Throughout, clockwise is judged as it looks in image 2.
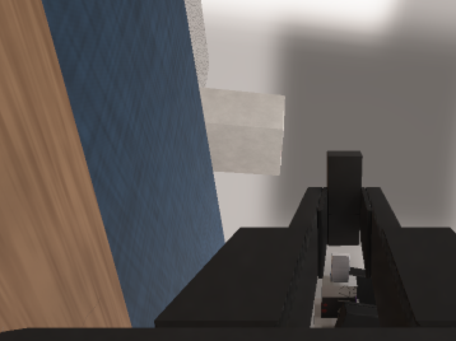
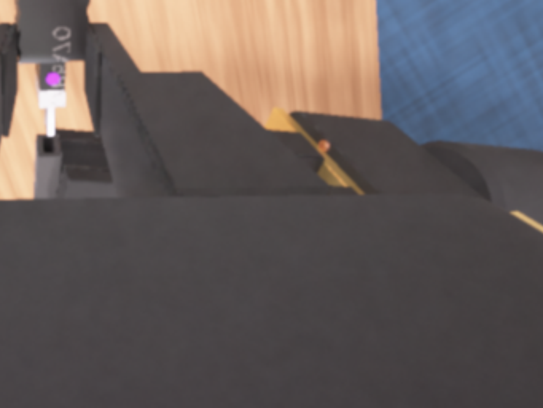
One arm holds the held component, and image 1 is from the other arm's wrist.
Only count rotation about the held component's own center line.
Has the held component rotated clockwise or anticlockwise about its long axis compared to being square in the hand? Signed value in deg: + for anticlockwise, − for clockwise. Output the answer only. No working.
7
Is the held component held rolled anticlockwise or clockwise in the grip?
Anticlockwise
